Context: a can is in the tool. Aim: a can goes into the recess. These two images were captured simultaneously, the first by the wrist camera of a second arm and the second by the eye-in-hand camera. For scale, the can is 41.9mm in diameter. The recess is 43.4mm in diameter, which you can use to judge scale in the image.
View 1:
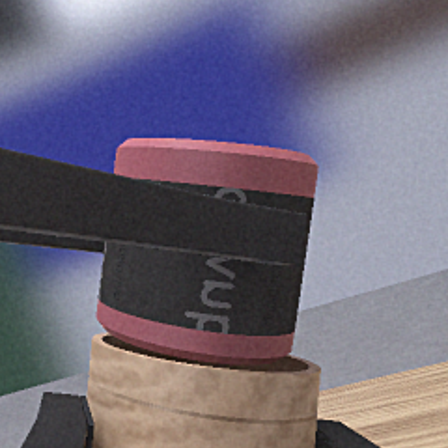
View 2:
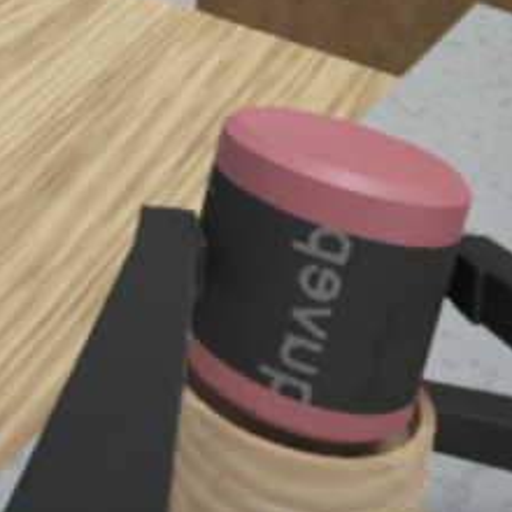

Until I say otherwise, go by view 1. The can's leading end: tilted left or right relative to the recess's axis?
Left

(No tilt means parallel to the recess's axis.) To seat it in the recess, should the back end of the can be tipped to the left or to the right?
left

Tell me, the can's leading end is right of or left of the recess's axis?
Left

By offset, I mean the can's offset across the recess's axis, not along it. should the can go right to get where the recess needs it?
yes

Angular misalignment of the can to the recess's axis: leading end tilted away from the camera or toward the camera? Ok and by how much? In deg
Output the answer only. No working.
5° away

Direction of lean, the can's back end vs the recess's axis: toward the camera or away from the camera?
Toward

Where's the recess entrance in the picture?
(200, 350)

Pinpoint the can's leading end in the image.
(188, 338)

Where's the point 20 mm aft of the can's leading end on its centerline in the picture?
(200, 250)

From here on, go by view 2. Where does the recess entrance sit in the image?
(292, 373)

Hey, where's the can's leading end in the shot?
(285, 367)

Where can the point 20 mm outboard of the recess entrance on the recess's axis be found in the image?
(308, 268)

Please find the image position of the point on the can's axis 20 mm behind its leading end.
(313, 263)

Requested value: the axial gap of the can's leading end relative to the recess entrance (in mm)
2

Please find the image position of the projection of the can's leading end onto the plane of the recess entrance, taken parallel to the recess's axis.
(284, 378)

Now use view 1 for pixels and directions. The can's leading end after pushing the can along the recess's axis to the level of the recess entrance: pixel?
(188, 348)

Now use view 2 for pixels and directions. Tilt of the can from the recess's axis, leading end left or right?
Left

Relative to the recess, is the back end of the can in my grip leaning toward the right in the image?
Yes
